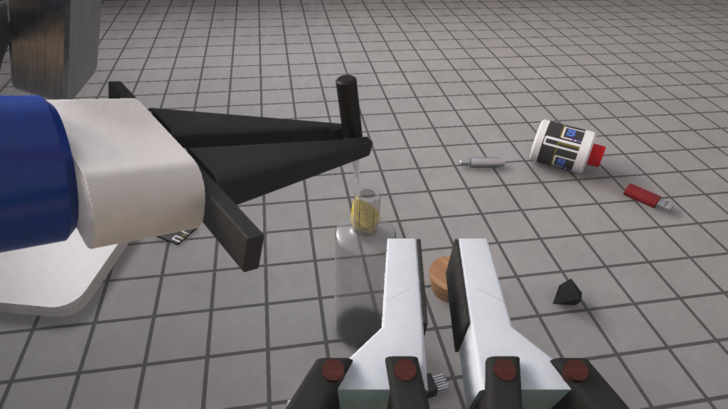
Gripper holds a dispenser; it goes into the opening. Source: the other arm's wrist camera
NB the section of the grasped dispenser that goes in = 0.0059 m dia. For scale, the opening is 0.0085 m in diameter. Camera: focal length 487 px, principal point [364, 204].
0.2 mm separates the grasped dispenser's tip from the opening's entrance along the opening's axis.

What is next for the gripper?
Tilt the dispenser's back end 7° to the right, pivoting on its bottom. Move the dispenser 5.1 mm to the right and 6.4 mm nearer to the camera. Then slide it straight in.
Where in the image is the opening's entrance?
[367, 193]
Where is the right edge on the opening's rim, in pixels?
[375, 194]
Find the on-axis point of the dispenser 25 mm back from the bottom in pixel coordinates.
[354, 147]
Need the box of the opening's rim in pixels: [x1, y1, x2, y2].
[360, 189, 375, 198]
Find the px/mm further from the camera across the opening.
1.1
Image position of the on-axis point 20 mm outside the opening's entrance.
[369, 163]
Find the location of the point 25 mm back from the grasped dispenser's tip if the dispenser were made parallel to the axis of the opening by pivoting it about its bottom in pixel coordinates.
[360, 147]
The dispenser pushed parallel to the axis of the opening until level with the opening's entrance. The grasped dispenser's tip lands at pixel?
[358, 186]
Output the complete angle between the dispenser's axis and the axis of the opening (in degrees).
7
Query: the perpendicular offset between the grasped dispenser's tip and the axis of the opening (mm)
8.2
